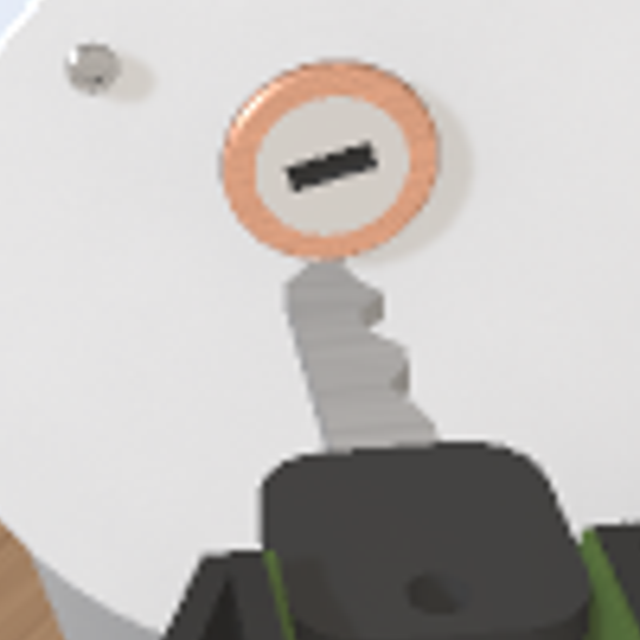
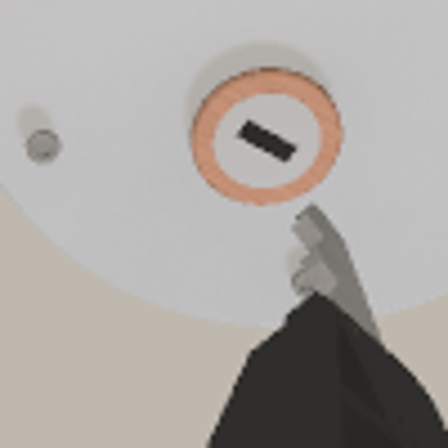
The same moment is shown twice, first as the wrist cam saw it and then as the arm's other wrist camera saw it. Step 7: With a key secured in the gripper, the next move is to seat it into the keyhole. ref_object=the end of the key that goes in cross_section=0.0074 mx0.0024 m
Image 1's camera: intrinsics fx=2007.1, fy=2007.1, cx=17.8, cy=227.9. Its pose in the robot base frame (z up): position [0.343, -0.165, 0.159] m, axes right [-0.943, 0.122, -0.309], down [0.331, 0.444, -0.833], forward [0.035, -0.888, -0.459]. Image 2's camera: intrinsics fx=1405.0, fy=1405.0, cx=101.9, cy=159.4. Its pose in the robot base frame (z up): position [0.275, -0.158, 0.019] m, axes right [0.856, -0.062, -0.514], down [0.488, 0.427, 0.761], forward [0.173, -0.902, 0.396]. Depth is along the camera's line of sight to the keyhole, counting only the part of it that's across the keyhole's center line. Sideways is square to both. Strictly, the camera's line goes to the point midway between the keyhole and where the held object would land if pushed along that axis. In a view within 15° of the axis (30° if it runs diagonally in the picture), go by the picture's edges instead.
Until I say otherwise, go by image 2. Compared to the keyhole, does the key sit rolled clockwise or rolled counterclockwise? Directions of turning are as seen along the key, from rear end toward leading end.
clockwise

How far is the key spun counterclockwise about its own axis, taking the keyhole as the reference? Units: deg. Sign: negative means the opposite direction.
-14

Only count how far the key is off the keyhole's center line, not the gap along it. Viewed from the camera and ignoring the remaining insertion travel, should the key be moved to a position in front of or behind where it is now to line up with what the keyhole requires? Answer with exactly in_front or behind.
in_front

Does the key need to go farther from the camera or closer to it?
Closer to the camera, by 2 mm.

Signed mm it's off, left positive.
-3 mm

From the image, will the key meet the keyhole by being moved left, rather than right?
Yes

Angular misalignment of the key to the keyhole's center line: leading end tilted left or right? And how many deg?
1° left
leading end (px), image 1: x=325, y=273
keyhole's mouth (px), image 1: x=331, y=167
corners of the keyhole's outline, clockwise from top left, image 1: x=285, y=166, x=371, y=141, x=378, y=167, x=292, y=192
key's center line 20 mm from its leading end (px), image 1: x=373, y=418
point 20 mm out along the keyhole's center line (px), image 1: x=373, y=282
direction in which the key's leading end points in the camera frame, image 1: [-0.04, -0.50, 0.87]
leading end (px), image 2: x=310, y=215
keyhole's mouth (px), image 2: x=267, y=141
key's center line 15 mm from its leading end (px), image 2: x=334, y=284
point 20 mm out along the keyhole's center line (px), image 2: x=290, y=224
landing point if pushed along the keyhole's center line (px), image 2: x=290, y=150
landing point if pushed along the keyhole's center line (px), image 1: x=296, y=182

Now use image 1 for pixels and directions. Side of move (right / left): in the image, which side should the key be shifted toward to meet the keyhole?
Right
